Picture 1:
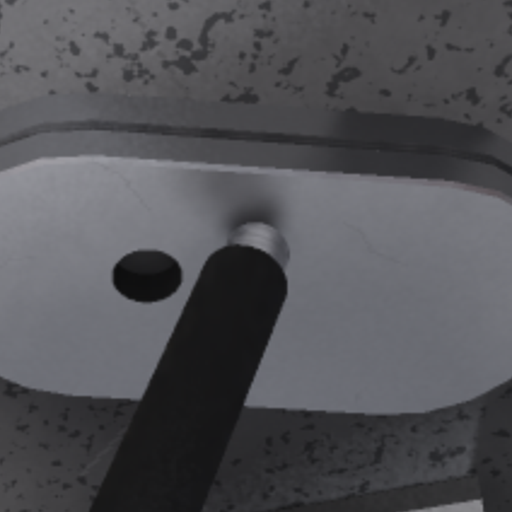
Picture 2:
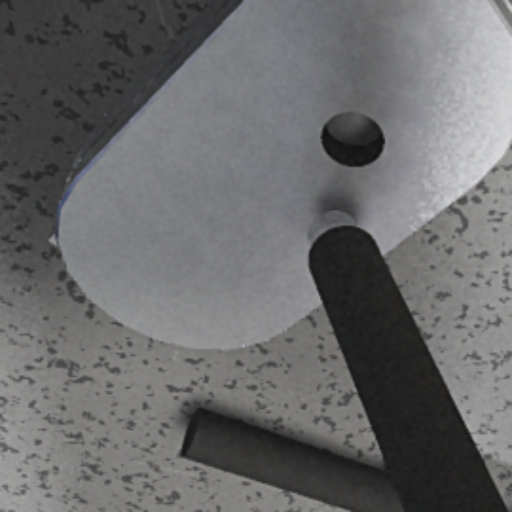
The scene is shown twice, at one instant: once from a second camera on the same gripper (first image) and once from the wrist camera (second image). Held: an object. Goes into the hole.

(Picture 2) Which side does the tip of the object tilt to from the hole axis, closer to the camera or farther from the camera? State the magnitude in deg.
Farther, 10 degrees
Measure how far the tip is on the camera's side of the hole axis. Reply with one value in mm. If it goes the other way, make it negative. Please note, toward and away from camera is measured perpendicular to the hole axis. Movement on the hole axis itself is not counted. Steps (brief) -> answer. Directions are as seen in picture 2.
Picture 2: tip at (332, 233), hole at (352, 140)
Picture 1: tip at (258, 249), hole at (147, 276)
Let g be the gap along the axis, d the offset away from picture 2's camera, and s the offset to the right in picture 2
s ≈ -1.3 mm
In picture 2 it looks 10.4 mm out along the axis: 0.56 g + 0.83 d + 0.01 s = 10.4
In picture 1 it looks -2.3 mm out along the axis: 0.67 g - 0.38 d - 0.63 s = -2.3
Solving: g = 1.8 mm, d = 11.3 mm
Answer: -11.3
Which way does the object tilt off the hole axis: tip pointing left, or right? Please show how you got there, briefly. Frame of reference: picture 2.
Tip at (332, 233)
30 mm back along its center line: (402, 390)
If it were straight, that would be at (314, 431)
The difference has a component of 83.3 px right
At about 10.57 px/mm, that's 83.3 / 10.57 = 7.9 mm
Its back end leans asin(7.9 / 30) = 15° that way, so its tip points left
Answer: Left
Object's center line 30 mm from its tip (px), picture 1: (171, 451)
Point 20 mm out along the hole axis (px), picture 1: (149, 431)
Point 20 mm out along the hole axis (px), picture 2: (343, 262)
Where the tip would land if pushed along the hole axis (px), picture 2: (333, 222)
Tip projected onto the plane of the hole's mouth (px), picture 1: (257, 236)
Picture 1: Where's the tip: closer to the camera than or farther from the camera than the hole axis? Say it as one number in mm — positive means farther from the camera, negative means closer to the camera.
-4.2
